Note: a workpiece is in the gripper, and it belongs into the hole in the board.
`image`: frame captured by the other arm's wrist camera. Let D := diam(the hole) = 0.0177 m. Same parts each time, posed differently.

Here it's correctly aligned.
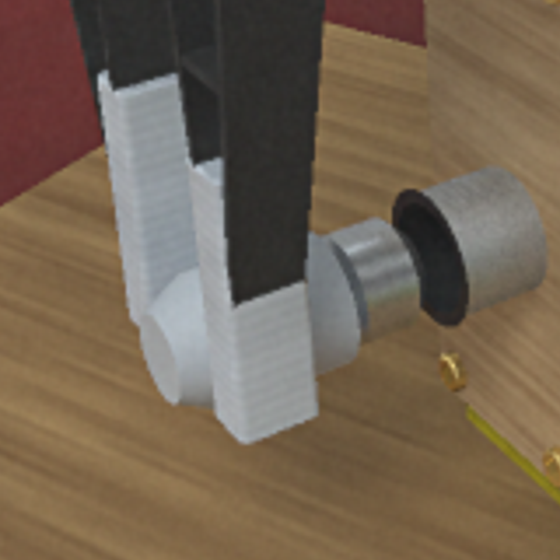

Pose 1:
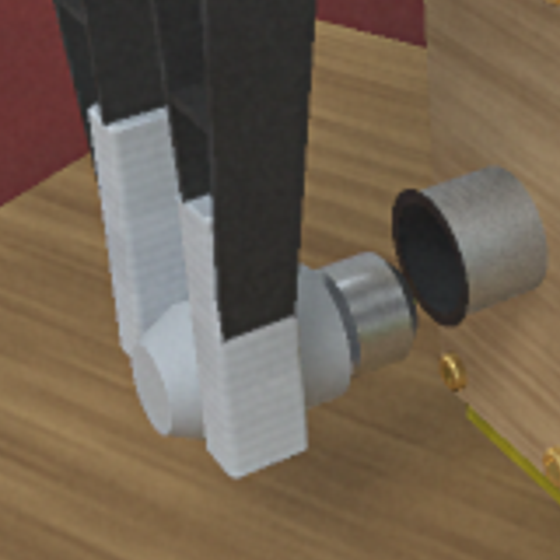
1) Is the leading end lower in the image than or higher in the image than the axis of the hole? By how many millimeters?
lower, 4 mm
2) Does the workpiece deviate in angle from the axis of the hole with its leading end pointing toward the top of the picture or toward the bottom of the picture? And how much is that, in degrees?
down, 1°
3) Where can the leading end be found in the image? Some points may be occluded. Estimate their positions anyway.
(397, 301)

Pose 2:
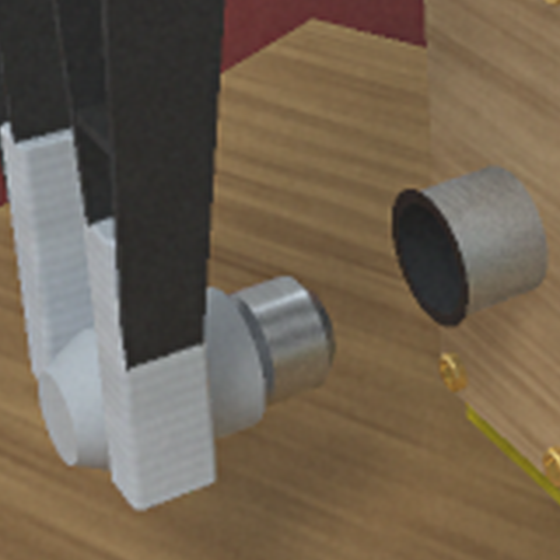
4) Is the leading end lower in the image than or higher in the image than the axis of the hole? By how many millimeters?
lower, 4 mm
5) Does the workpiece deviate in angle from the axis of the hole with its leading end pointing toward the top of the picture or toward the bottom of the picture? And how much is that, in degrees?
down, 1°
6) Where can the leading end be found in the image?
(314, 326)

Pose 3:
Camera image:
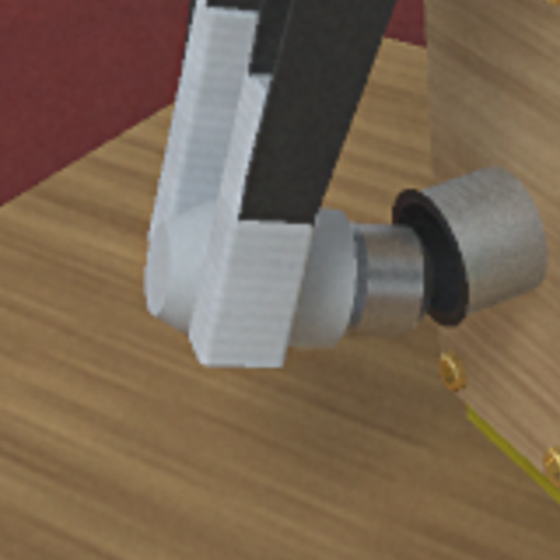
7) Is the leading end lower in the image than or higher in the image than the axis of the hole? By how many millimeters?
lower, 3 mm
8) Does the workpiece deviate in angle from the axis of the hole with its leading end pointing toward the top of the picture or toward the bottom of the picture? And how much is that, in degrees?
down, 22°
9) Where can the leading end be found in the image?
(417, 283)

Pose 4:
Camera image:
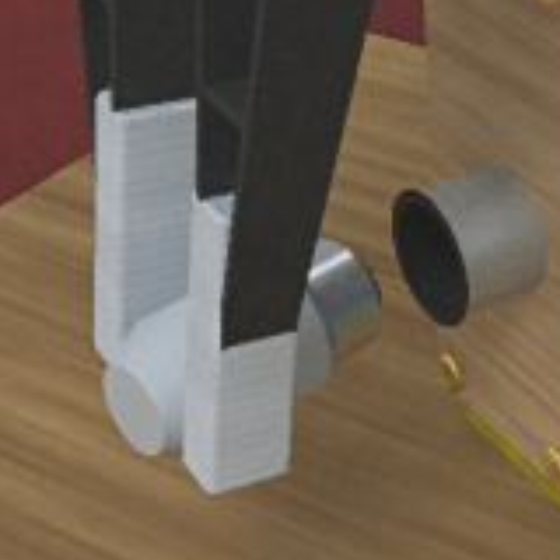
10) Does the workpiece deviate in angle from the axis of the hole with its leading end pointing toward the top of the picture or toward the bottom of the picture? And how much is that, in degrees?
up, 8°
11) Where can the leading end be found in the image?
(354, 285)

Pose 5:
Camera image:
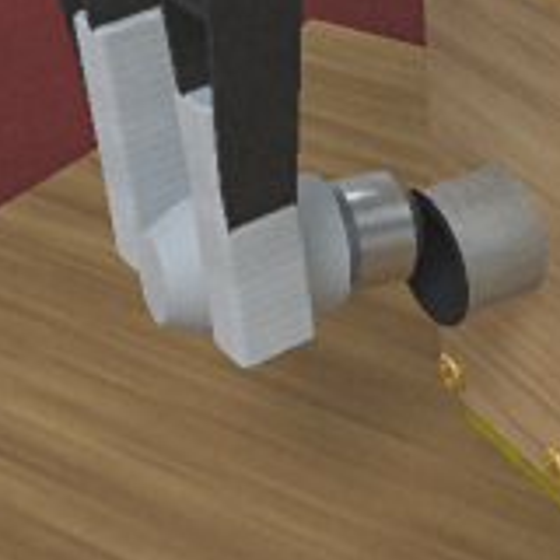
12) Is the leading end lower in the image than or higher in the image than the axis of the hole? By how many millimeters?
higher, 6 mm
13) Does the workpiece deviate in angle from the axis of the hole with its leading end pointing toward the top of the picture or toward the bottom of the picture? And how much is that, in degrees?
down, 7°
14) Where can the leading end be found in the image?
(406, 222)

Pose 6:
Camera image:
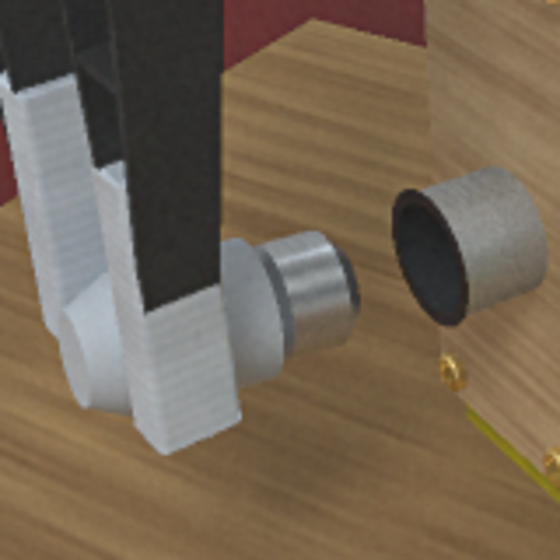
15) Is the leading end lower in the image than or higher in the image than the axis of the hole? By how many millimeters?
higher, 1 mm
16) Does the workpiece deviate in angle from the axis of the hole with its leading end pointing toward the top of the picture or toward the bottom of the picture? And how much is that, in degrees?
down, 4°
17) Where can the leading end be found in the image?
(341, 283)

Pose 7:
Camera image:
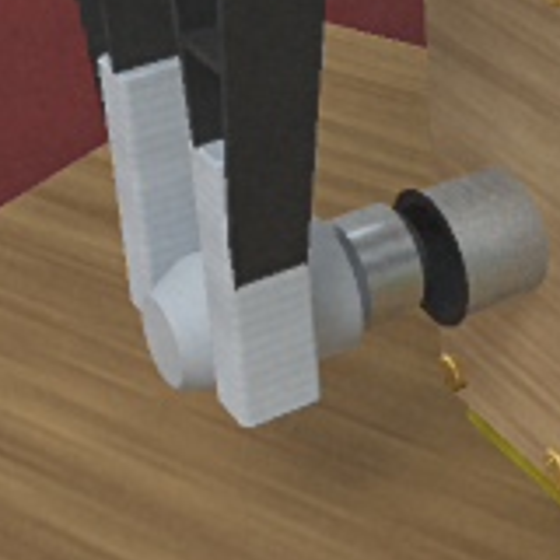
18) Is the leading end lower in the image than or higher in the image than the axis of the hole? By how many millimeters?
higher, 2 mm
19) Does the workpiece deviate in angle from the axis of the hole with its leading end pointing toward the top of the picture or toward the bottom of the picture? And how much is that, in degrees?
0°
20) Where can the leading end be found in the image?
(408, 252)
